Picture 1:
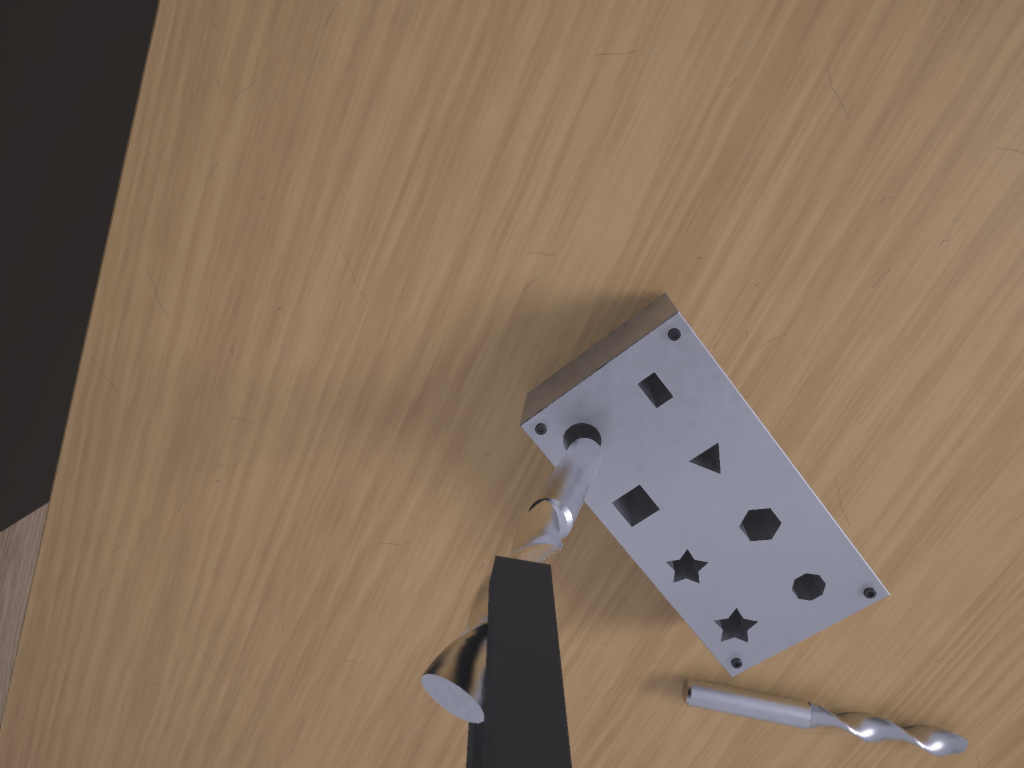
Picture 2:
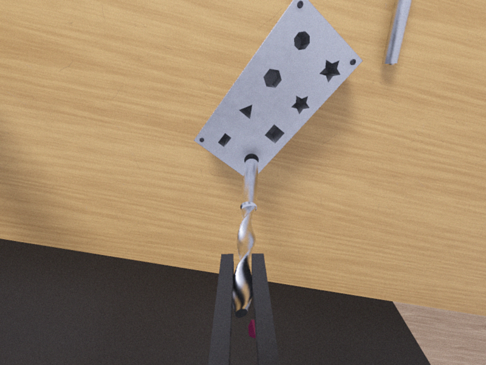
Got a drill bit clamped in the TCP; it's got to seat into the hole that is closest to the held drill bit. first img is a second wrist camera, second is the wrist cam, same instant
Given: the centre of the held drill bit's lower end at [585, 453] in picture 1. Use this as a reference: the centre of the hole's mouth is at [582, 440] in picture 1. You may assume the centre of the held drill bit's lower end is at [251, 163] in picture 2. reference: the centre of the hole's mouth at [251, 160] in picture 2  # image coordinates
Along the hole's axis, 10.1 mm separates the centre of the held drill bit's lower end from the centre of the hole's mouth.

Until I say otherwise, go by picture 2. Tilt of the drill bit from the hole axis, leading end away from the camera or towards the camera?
towards
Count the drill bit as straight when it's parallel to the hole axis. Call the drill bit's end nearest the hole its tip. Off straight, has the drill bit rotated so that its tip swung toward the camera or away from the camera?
Toward the camera
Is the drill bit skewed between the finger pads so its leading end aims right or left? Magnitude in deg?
5 degrees right
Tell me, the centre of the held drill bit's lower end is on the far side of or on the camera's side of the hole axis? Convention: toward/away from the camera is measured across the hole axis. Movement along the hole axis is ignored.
camera's side
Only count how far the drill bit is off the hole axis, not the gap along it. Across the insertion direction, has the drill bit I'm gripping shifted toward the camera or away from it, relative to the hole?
It has shifted toward the camera.
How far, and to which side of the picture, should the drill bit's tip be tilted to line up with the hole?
3° to the left
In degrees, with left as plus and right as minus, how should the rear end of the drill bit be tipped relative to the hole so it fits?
-3°
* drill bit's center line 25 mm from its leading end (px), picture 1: [571, 479]
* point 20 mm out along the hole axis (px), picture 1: [582, 465]
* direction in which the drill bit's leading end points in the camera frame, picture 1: [0.28, -0.21, 0.94]
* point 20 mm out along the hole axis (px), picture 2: [251, 169]
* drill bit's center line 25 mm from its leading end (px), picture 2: [250, 181]
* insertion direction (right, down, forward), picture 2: [0.02, -0.47, 0.88]
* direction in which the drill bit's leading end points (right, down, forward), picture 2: [0.07, -0.64, 0.77]
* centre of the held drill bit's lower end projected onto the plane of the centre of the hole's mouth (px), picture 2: [251, 159]
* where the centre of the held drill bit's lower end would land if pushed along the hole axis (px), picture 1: [585, 441]
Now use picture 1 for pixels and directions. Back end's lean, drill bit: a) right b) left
b
